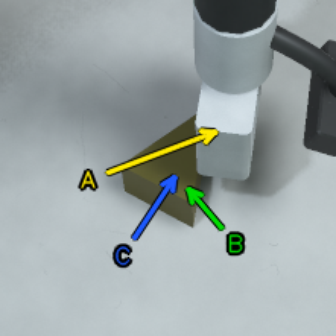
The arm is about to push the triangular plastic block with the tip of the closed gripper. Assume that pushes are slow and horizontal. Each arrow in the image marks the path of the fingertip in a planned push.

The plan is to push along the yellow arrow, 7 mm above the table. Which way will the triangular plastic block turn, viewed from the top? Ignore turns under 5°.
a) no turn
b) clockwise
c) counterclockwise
b
